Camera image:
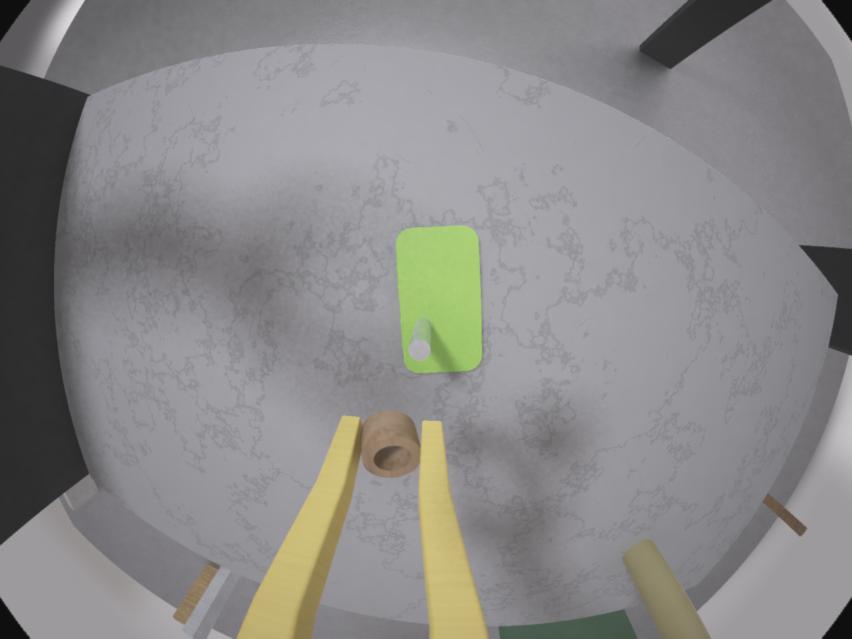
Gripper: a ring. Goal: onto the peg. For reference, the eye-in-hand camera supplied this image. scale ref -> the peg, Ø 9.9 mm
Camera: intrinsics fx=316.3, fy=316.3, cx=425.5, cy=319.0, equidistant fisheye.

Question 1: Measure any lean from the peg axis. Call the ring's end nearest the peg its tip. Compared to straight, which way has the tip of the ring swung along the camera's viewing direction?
Toward the camera

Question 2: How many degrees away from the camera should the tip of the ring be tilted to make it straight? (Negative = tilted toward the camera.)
9.0°

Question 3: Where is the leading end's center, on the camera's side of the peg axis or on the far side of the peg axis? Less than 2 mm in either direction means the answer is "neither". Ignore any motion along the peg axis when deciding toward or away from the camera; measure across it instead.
Far side

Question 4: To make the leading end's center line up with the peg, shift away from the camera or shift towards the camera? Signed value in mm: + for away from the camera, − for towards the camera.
-13.4

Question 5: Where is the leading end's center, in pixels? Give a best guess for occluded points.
(388, 431)

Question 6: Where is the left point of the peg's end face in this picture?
(408, 348)

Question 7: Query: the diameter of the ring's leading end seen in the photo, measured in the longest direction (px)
55

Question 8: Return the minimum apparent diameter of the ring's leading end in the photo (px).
40

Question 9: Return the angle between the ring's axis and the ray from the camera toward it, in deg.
42.5

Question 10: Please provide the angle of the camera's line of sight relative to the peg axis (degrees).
16.5

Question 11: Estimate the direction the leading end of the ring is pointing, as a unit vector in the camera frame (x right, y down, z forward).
[-0.20, -0.37, 0.91]

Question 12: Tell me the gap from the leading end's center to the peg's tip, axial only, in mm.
50.8

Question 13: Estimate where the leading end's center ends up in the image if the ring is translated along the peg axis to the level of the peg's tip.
(402, 375)
